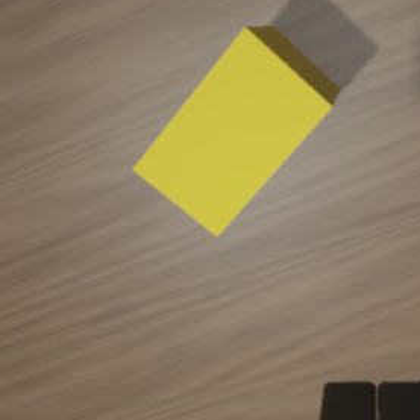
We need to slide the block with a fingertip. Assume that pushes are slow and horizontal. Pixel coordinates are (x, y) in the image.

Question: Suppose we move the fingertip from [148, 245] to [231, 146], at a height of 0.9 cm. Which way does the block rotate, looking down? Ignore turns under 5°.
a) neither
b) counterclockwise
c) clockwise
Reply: a
